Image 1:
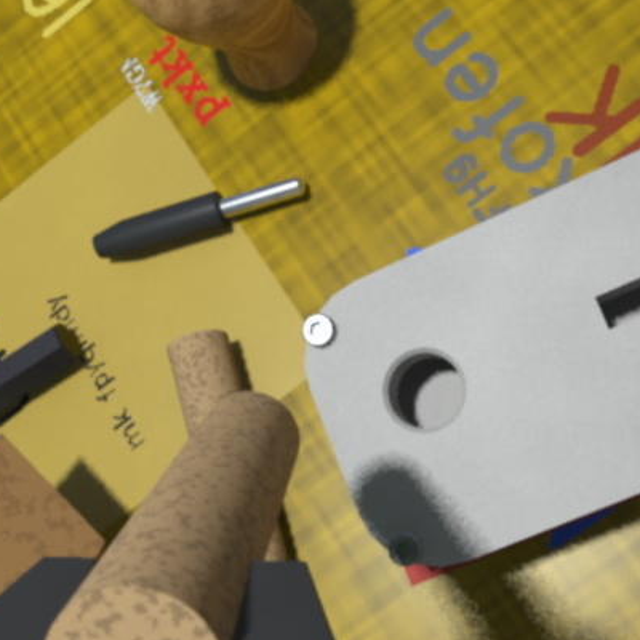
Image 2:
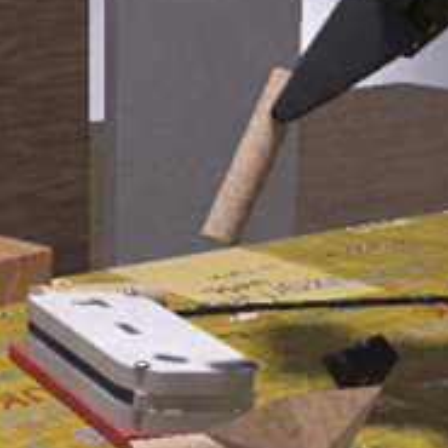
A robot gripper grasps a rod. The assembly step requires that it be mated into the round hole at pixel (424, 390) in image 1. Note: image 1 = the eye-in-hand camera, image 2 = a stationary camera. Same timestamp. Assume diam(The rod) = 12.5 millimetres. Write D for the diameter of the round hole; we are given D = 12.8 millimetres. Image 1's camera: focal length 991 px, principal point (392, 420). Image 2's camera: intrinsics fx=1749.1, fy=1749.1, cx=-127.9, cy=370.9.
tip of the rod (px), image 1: (250, 439)
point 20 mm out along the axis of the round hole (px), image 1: (398, 379)
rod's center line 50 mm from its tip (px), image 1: (161, 615)
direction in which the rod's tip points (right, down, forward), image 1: [0.00, -0.25, 0.97]
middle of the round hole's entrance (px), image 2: (171, 357)
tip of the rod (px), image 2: (218, 240)
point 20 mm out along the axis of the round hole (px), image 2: (178, 301)
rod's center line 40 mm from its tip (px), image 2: (268, 128)
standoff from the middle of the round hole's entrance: 45 mm
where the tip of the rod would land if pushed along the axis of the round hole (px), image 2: (201, 370)
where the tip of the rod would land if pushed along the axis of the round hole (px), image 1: (344, 448)

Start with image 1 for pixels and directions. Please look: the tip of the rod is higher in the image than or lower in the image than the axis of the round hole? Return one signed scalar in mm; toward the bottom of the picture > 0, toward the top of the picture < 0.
10

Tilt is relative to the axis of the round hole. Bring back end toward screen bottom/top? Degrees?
Toward screen top, 18°

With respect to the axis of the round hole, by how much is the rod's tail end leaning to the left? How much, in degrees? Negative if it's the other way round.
-12

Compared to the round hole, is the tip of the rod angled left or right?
Left.

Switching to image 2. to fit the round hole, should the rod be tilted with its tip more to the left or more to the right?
right

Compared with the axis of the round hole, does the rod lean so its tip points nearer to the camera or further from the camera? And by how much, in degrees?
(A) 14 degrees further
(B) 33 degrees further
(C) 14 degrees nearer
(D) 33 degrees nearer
C

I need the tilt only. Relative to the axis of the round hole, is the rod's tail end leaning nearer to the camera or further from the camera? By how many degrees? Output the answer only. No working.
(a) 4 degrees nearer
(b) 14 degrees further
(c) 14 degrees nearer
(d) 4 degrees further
b
